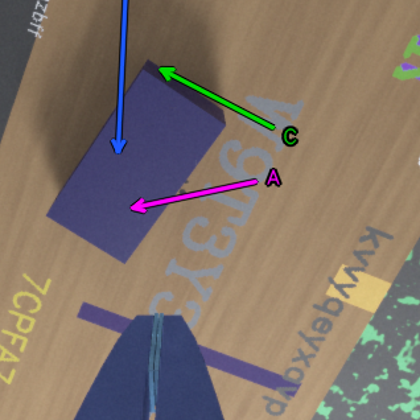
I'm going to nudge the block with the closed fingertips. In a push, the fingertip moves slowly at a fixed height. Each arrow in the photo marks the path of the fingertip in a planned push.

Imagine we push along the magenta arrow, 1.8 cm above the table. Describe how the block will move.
It slides, and turns clockwise by about 25° (seen from above).
